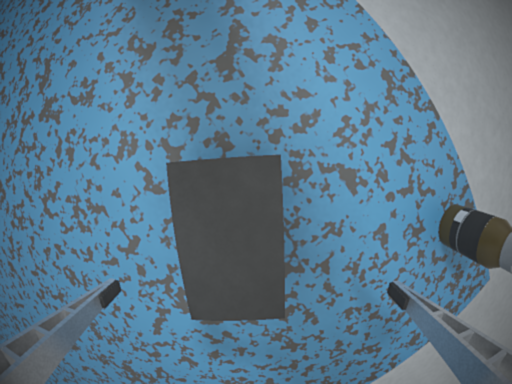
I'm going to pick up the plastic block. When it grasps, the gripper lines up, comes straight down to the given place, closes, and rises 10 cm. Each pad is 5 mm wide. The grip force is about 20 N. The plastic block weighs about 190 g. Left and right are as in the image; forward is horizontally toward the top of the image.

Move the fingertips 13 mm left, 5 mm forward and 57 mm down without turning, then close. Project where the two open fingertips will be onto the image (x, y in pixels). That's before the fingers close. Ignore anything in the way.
(147, 231) and (324, 234)

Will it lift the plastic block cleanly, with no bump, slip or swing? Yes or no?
Yes

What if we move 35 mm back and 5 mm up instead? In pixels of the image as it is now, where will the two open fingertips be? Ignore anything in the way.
(135, 350) and (373, 352)

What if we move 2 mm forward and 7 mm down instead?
(127, 274) and (381, 276)

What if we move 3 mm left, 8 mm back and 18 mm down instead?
(135, 281) and (361, 284)

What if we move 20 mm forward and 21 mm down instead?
(135, 226) and (373, 228)

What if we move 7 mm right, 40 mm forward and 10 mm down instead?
(131, 186) and (402, 188)

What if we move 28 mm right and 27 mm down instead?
(199, 263) and (406, 256)

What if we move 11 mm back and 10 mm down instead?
(136, 294) and (372, 296)

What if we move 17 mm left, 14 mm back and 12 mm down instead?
(110, 292) and (337, 303)
